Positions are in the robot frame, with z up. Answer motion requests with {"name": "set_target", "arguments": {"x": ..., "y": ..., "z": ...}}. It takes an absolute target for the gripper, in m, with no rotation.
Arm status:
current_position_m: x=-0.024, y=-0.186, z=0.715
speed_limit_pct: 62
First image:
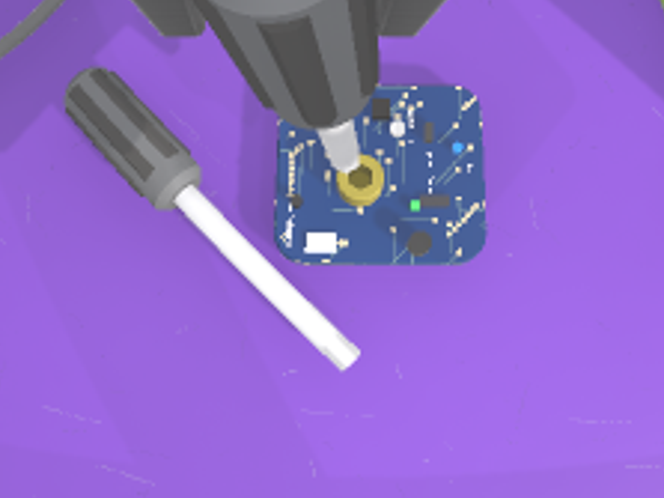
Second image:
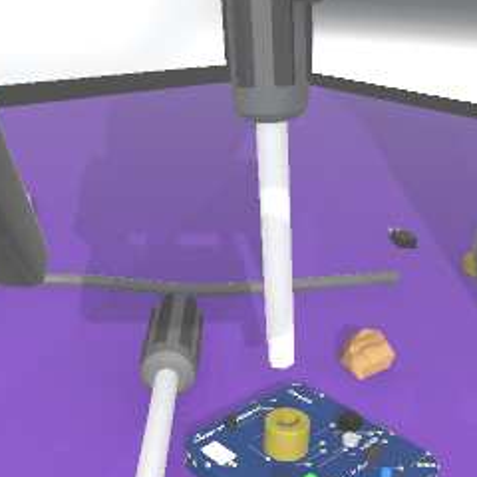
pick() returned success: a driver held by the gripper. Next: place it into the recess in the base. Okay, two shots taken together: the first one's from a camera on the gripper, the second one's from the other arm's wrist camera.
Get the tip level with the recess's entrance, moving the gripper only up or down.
{"name": "set_target", "arguments": {"x": -0.024, "y": -0.186, "z": 0.695}}
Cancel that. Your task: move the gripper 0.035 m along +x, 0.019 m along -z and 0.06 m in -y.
{"name": "set_target", "arguments": {"x": 0.011, "y": -0.246, "z": 0.696}}
